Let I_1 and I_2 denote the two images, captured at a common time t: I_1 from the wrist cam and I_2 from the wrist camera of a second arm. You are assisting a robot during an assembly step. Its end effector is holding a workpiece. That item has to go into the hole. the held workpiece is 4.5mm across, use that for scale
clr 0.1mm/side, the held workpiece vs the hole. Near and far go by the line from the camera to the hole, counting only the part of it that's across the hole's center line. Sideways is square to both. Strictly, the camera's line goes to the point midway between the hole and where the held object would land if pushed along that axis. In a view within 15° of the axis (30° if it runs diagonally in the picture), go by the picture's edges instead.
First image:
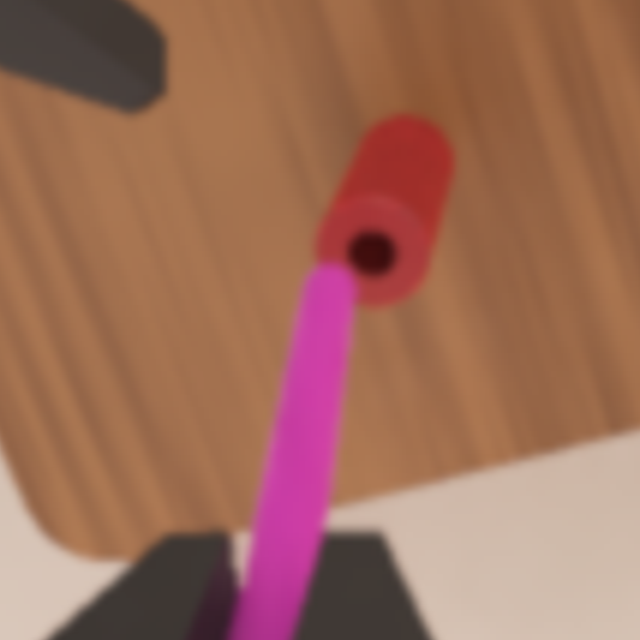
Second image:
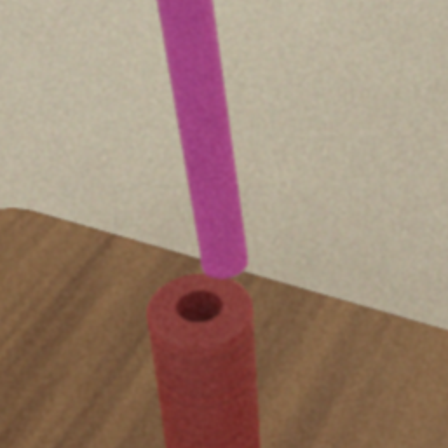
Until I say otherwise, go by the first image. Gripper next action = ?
Tilt the workpiece's rear end 4° left, pivoting on its leading end. Shift the workpiece 2 mm right and 2 mm closer to the camera. Then slide it straight in.
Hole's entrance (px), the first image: [372, 254]
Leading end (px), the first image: [329, 289]
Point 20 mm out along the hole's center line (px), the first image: [343, 332]
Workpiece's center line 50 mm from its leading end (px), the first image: [283, 565]
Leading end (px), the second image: [225, 263]
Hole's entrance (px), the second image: [199, 306]
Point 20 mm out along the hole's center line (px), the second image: [182, 141]
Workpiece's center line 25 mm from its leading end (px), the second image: [188, 21]
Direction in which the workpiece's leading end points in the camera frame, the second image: [0.10, 0.75, 0.65]
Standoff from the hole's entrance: 7 mm
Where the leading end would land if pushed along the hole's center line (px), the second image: [229, 313]
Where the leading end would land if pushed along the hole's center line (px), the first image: [339, 265]
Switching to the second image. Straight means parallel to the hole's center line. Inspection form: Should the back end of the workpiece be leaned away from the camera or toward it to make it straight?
The back end should be leaned 3° toward the camera.
